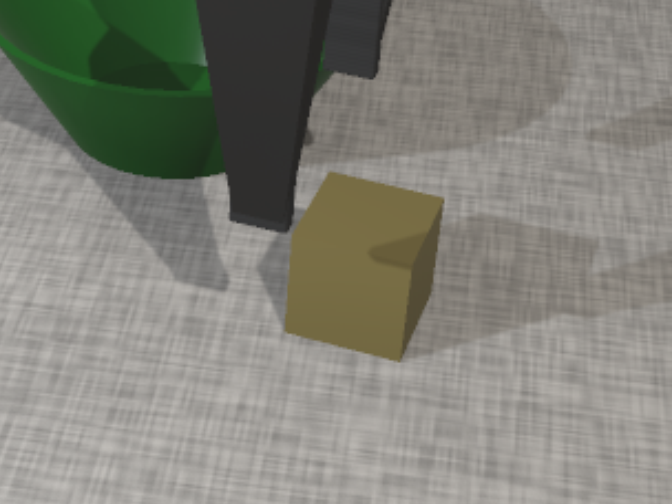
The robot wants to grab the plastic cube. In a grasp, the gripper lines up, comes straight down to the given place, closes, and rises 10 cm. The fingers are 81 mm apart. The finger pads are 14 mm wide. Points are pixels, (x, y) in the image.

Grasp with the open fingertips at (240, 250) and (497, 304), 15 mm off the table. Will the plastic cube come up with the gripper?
Yes
